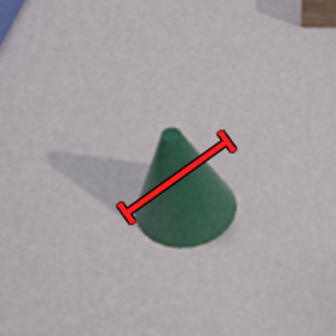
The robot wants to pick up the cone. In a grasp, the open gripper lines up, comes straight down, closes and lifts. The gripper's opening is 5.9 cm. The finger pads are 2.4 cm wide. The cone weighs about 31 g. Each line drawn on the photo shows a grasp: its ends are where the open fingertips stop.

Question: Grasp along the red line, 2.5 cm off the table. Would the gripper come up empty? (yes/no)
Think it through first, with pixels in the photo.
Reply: Open fingertips: (126, 213) and (226, 141)
Way in: clear.
The fingers overlap it by 2.3 cm from their tips.
Width at the pads: 2.7 cm
Once gripped, the pads press on it about 25° from head-on.
Weight: about 31 g
Center of mass: (182, 187), 0.1 cm horizontally from the middle of where it's gripped
The pads can hold that.
Answer: no
